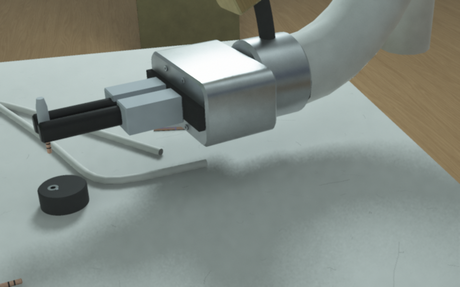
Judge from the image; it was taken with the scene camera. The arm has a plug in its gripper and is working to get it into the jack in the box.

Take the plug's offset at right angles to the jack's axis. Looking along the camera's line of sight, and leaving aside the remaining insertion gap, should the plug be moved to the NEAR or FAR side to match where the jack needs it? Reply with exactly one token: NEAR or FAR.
NEAR
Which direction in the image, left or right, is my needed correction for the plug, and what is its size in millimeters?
Left, 2 mm
